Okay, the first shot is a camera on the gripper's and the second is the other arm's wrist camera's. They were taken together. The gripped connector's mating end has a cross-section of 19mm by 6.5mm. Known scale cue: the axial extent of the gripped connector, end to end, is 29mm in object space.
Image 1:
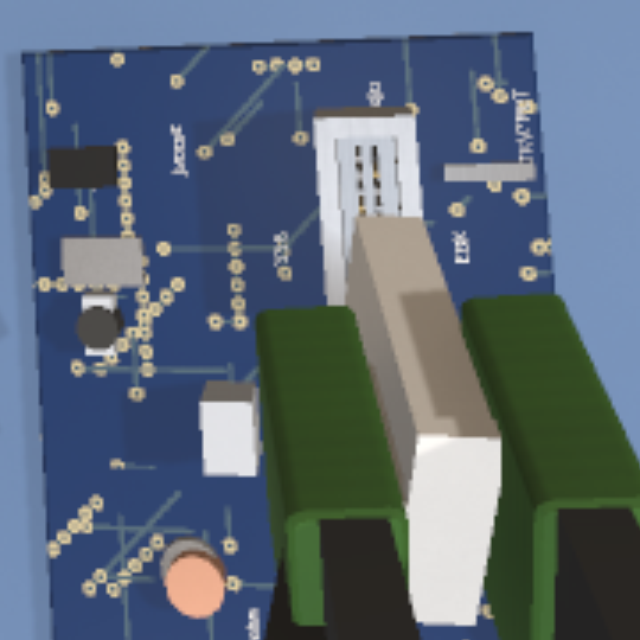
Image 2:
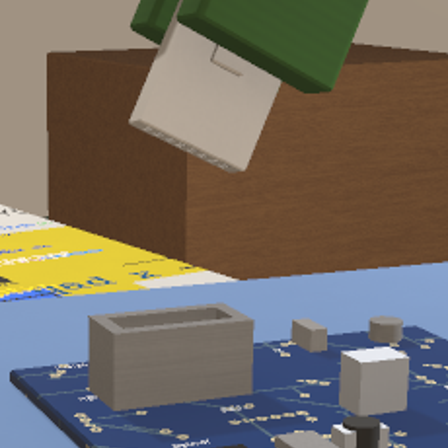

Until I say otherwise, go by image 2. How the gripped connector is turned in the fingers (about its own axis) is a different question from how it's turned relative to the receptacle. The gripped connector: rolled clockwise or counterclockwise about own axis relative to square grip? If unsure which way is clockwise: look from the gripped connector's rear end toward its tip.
Clockwise

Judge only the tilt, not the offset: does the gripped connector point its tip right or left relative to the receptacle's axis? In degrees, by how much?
Left, 21°

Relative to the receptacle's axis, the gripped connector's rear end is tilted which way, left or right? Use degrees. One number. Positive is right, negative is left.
21

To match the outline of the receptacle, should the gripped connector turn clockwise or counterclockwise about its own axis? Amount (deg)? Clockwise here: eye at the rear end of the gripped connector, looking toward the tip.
Counterclockwise, 7°

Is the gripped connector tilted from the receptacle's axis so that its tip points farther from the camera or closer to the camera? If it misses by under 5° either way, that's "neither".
Closer

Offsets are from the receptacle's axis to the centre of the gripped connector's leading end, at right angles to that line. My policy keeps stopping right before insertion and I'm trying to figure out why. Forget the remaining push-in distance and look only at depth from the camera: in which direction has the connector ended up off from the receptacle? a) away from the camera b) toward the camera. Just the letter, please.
a
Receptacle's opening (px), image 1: [371, 219]
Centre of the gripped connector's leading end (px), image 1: [377, 291]
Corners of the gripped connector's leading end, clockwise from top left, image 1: [354, 212], [421, 215], [400, 366], [337, 363]
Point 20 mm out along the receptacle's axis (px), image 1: [374, 252]
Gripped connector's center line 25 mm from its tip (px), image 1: [435, 489]
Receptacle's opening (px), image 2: [170, 317]
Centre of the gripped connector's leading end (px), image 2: [186, 148]
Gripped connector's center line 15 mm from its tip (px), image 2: [221, 62]
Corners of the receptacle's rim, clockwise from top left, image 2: [107, 317], [216, 307], [234, 317], [123, 328]
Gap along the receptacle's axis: 27.8 mm
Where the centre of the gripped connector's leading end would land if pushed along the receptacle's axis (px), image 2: [183, 316]
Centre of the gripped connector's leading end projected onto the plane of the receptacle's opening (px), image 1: [373, 239]
